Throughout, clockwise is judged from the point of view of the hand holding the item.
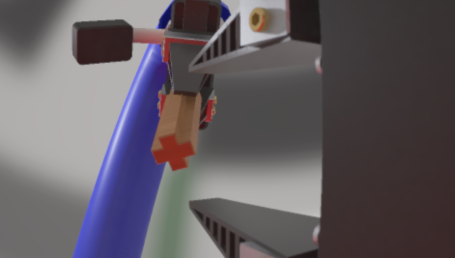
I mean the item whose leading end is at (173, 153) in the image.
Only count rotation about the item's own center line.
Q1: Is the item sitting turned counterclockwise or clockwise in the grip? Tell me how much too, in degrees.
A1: clockwise, 23.8 deg

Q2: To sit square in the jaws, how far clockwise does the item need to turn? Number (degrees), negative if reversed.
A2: -23.8

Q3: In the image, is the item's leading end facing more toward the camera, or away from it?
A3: toward
